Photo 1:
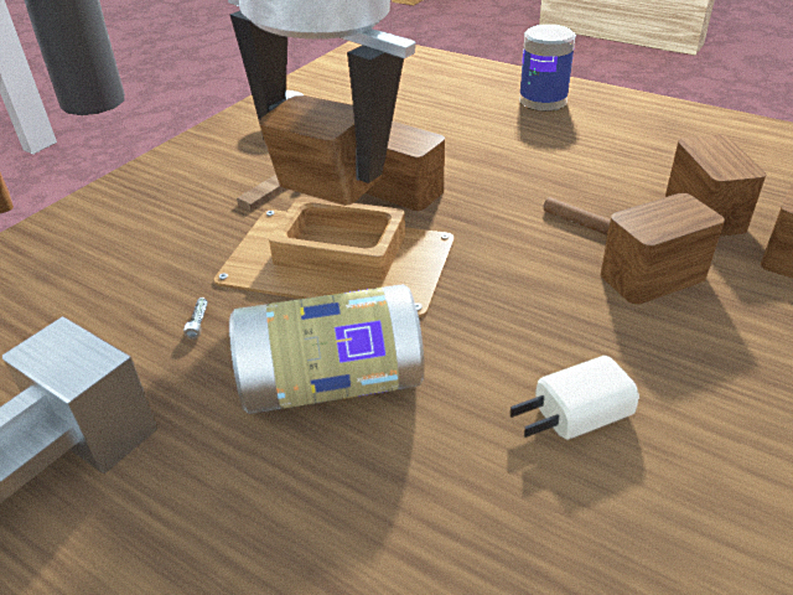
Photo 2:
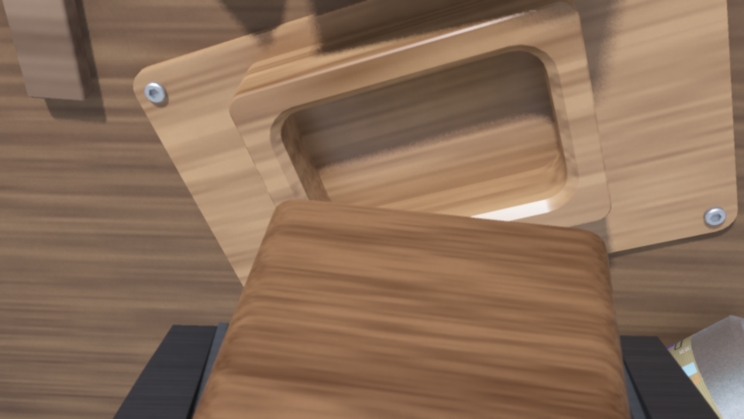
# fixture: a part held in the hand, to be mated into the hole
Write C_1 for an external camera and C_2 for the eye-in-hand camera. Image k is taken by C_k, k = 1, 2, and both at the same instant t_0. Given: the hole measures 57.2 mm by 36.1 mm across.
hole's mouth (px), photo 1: [337, 224]
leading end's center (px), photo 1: [329, 179]
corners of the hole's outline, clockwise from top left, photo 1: [304, 203], [391, 214], [374, 247], [282, 235]
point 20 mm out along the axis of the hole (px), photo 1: [335, 196]
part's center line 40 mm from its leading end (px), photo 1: [313, 117]
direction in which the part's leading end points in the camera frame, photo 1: [0.16, 0.73, 0.67]
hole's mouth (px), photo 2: [424, 161]
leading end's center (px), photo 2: [430, 284]
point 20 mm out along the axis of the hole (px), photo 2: [422, 215]
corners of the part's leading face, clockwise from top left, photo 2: [269, 195], [614, 231], [571, 362], [286, 326]
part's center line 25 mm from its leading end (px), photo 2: [415, 407]
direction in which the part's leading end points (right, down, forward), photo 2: [0.15, -0.66, 0.74]
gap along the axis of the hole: 34.4 mm
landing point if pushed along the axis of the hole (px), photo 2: [431, 181]
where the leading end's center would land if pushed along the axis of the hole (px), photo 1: [335, 229]

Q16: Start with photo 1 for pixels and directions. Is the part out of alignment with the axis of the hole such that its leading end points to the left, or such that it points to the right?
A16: right

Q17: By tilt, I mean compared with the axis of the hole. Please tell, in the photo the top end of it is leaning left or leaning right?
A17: left

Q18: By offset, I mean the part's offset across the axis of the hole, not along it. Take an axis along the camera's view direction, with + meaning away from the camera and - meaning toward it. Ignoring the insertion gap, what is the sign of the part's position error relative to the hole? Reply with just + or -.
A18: -

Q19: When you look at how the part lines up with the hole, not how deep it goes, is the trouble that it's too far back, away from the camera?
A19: No

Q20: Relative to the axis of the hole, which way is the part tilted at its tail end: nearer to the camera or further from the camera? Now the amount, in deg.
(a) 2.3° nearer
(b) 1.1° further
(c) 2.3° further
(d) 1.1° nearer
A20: a

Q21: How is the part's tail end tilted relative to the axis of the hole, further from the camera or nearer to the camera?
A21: nearer

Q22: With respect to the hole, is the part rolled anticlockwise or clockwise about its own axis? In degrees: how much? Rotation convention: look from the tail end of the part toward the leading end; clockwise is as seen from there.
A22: clockwise, 19.7°

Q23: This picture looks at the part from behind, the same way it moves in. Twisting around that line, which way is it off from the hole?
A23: Clockwise.

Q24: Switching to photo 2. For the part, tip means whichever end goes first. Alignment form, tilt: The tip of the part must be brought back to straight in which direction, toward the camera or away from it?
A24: The tip must be brought back 6.8° away from the camera.

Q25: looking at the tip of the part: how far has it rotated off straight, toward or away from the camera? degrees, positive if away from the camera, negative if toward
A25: -6.8°
